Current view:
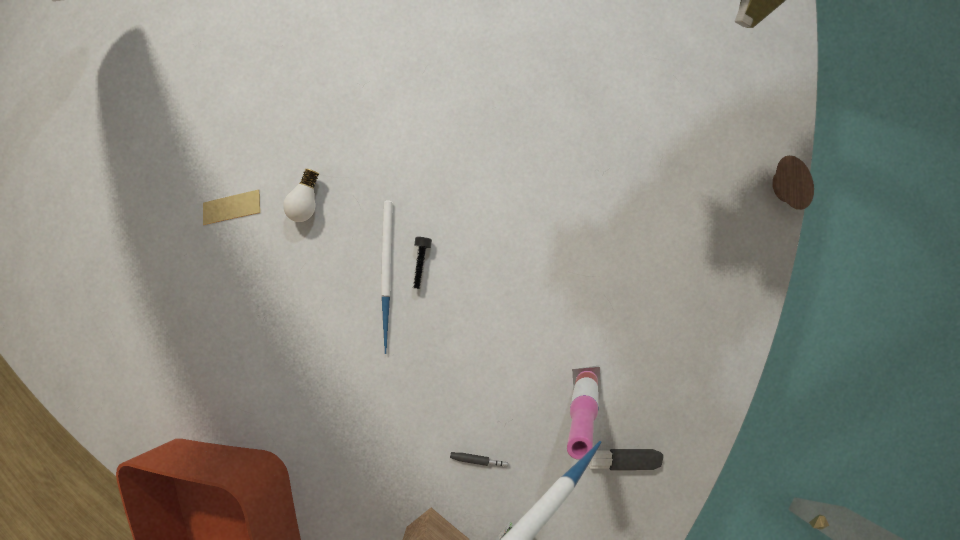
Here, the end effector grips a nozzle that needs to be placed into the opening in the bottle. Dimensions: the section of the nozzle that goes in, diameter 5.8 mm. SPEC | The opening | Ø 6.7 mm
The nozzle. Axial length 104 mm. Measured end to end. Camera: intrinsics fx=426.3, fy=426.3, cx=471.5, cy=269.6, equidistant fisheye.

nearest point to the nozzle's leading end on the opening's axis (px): (578, 454)
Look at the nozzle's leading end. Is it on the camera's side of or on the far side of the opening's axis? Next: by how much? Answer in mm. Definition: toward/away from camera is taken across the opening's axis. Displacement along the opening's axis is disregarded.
camera's side, 5 mm
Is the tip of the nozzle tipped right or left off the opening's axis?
right
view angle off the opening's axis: 22.2°
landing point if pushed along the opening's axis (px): (600, 436)
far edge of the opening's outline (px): (579, 455)
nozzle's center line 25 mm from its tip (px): (580, 467)
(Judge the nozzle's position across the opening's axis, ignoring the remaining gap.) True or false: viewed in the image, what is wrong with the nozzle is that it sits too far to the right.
True
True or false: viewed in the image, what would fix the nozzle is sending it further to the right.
False
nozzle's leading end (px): (600, 442)
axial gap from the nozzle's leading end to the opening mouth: 6 mm
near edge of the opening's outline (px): (580, 441)
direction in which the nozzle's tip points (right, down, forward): [0.53, 0.01, 0.85]
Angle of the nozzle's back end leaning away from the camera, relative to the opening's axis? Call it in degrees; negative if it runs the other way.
+0.5
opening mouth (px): (579, 448)
